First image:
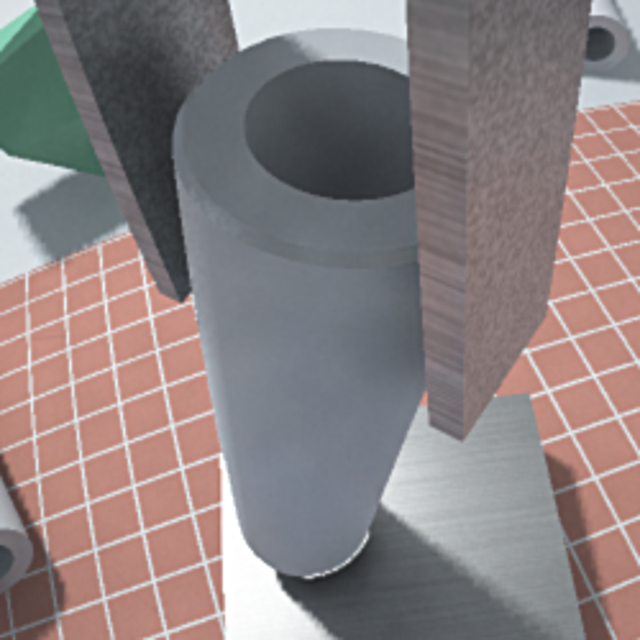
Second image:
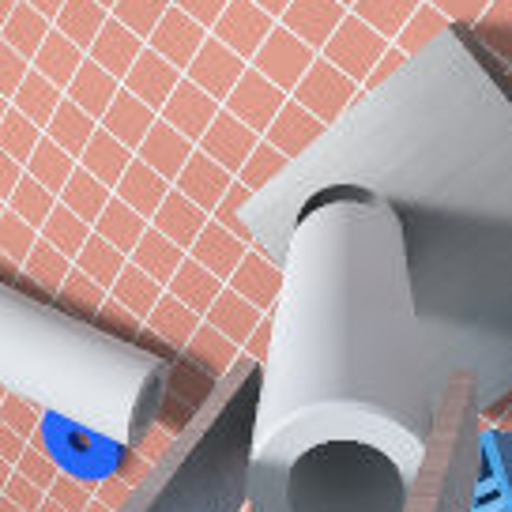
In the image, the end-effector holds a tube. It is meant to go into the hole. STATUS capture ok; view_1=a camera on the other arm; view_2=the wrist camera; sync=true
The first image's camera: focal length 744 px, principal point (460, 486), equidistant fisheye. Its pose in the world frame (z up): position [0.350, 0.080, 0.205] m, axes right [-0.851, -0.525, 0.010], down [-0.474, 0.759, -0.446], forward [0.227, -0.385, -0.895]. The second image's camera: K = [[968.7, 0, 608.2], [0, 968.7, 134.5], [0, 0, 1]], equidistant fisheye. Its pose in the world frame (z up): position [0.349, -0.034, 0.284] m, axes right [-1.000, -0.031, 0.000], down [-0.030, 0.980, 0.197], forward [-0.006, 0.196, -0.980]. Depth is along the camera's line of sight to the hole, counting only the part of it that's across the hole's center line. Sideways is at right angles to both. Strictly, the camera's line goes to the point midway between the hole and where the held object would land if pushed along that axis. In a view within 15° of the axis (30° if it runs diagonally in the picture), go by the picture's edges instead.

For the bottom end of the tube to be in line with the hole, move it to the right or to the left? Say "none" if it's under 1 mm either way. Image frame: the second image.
left
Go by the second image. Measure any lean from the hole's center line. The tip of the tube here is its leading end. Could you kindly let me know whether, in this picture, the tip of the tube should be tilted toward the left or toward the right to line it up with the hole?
The tip should be tilted toward the right.
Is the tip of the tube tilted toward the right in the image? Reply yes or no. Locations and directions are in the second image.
no
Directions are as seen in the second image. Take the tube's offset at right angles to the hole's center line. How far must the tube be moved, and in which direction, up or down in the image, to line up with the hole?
1.9 mm up
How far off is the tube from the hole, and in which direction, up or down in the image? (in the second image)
1.9 mm down
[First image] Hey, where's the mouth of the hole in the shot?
(308, 515)
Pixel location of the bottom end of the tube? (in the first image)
(303, 509)
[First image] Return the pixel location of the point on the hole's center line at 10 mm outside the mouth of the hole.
(300, 495)
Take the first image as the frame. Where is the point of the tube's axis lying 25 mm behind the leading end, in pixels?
(307, 467)
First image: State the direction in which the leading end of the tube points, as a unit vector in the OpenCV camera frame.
[-0.22, 0.32, 0.92]
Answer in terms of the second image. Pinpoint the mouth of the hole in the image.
(348, 239)
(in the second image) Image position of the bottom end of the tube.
(347, 258)
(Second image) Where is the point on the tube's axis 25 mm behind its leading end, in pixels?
(346, 294)
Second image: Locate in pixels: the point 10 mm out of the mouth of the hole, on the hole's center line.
(338, 252)
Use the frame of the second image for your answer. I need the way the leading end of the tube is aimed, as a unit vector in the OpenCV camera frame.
[-0.25, -0.19, 0.95]
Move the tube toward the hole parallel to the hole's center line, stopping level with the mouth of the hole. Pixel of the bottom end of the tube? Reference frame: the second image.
(356, 246)
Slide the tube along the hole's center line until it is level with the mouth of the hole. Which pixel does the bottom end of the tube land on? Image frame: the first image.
(310, 526)
